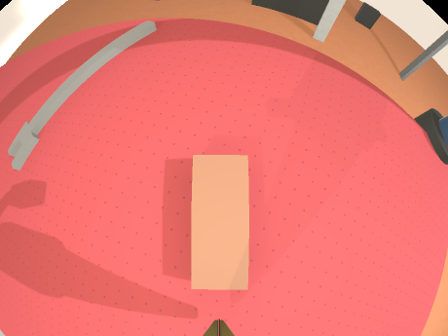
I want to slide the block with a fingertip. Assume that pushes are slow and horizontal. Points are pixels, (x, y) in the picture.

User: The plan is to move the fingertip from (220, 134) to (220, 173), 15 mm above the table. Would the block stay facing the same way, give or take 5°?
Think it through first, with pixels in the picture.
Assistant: In the picture, it goes mostly down.
The center of mass is at (220, 221).
The push's line passes through the center of mass.
Pushing down, through the center of mass, slides it with almost no turn.
Answer: Yes
